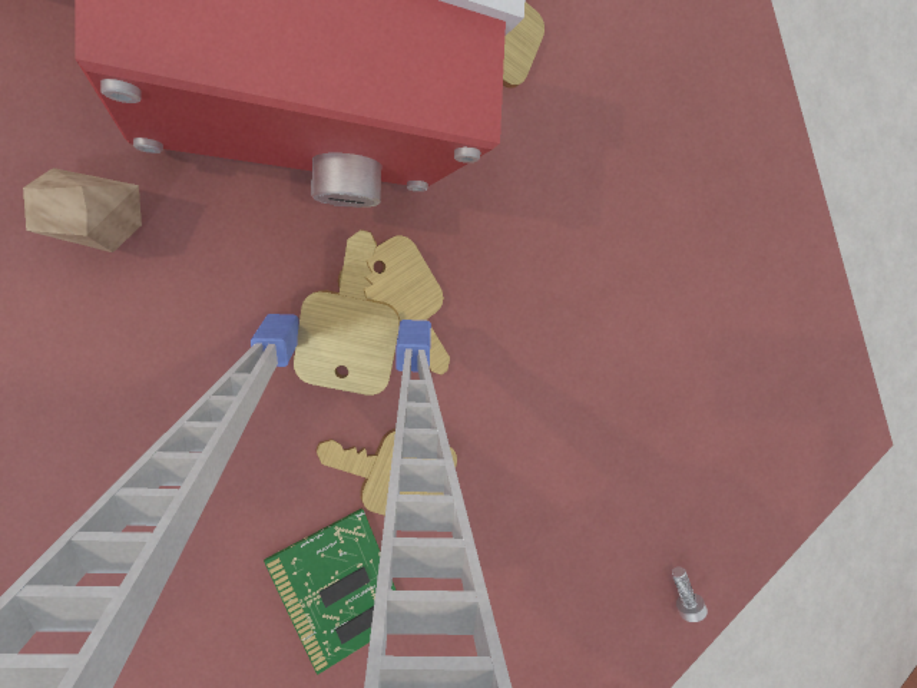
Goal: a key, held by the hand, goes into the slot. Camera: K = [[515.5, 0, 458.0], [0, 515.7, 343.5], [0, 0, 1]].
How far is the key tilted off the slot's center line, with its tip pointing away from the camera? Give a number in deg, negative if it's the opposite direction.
-14
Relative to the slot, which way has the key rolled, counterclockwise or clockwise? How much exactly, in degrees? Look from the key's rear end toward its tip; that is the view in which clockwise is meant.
21° counterclockwise
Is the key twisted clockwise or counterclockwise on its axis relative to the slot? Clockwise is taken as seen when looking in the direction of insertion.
Counterclockwise
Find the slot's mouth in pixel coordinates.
[346, 200]
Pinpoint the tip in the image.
[365, 231]
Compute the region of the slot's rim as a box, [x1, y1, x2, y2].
[327, 197, 365, 203]
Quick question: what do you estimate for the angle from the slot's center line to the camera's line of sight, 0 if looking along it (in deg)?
79
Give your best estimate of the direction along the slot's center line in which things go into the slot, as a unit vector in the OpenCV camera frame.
[0.04, -1.00, -0.06]
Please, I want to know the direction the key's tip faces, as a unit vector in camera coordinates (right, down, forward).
[0.21, -0.94, -0.26]
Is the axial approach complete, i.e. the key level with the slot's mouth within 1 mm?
No
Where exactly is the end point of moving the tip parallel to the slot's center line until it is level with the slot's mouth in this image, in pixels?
[366, 204]
